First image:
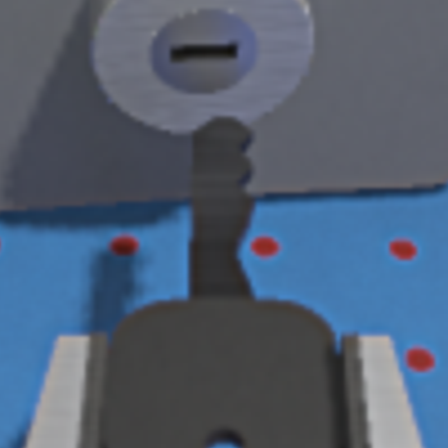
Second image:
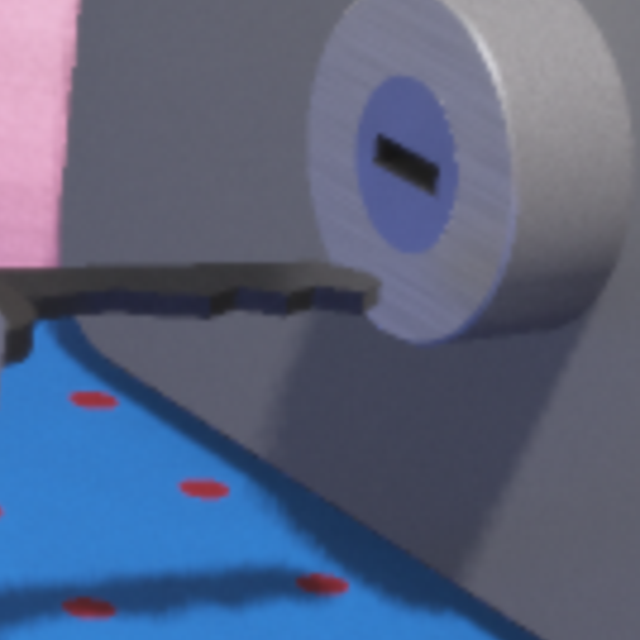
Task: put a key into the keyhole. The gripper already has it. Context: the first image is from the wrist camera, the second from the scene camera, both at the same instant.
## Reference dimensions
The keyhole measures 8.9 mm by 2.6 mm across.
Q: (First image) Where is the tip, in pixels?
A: [223, 122]
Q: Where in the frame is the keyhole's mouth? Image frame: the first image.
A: [204, 52]
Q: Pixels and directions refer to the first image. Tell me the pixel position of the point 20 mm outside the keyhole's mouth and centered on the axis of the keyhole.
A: [220, 155]
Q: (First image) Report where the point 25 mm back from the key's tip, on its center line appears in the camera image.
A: [223, 255]
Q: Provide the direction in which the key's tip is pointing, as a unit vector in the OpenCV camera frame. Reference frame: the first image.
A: [0.00, -0.80, 0.60]
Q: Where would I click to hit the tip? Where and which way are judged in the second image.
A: [372, 287]
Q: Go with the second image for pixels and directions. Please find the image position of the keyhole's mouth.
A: [406, 164]
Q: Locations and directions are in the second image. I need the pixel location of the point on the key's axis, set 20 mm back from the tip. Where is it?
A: [150, 293]
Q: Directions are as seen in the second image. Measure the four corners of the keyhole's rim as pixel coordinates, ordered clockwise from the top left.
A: [377, 131], [440, 166], [436, 198], [373, 163]
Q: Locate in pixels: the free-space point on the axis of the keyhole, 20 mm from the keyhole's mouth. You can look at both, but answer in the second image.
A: [197, 186]
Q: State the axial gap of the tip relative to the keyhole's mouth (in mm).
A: 3.7
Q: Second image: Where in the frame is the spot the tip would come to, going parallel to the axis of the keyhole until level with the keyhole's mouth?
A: [410, 283]
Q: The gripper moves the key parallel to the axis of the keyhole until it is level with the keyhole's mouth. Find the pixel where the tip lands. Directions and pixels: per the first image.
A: [221, 104]
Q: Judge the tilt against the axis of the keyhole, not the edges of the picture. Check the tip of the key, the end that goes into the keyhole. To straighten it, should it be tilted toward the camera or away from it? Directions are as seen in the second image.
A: Away from it
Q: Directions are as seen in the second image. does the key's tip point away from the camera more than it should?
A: no
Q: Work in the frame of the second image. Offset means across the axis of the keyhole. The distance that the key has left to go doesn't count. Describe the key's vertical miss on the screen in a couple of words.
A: Too far down
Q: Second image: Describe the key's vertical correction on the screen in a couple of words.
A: Move it up
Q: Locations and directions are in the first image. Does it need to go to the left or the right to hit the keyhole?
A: left
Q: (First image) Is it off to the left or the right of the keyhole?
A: right
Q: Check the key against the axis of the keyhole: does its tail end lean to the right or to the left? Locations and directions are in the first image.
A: left
